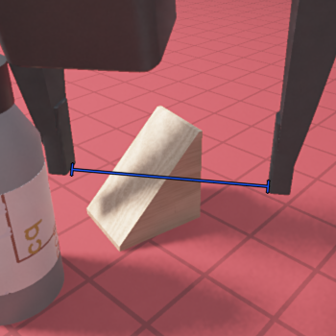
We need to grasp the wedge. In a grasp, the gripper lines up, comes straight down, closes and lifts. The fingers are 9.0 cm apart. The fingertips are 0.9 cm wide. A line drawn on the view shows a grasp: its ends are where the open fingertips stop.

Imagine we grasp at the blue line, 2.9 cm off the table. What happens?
It slips out of the fingers as they lift.
